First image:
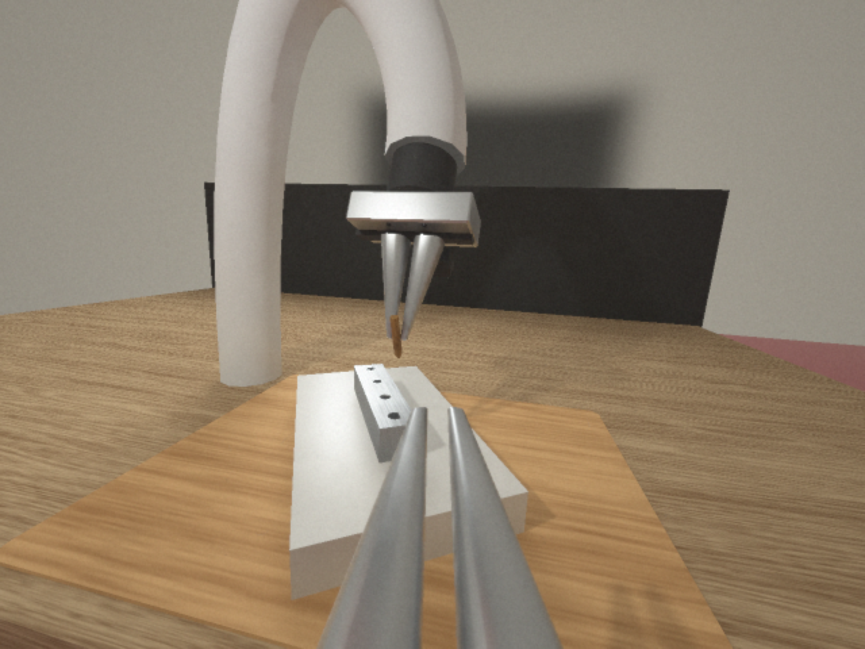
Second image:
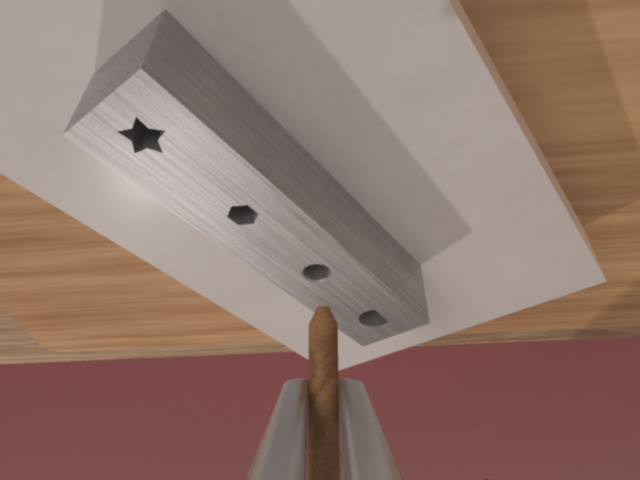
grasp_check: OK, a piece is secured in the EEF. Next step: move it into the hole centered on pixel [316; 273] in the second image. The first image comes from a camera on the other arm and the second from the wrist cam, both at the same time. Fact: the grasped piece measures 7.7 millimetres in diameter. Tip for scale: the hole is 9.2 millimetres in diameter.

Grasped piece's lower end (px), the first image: (398,357)
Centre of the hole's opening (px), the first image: (385,396)
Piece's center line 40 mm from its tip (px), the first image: (394,320)
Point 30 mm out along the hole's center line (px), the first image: (385,364)
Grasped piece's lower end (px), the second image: (323,307)
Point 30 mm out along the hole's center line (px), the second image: (316,354)
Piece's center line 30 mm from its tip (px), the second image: (323,427)
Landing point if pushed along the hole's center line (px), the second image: (322,225)
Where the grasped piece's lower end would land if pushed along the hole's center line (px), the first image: (397,386)

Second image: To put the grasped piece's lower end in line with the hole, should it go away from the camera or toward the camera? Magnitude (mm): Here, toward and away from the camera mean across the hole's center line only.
Away, 24.4 mm

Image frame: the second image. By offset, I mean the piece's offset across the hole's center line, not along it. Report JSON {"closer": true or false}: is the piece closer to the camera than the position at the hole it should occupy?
{"closer": true}

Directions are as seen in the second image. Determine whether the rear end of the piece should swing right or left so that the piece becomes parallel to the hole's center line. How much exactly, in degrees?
0°

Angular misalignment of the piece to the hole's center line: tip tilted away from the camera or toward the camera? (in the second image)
Toward

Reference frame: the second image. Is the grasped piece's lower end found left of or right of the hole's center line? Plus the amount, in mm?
Right, 1.9 mm

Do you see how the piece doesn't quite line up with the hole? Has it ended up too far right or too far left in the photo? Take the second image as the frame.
It's ended up too far right.

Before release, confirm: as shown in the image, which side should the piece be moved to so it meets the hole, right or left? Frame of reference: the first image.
Left

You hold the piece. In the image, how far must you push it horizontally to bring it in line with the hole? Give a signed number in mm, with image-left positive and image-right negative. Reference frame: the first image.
+11.3 mm

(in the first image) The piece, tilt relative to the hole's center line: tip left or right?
Right

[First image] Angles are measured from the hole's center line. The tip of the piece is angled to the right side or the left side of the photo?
It is angled to the right side.
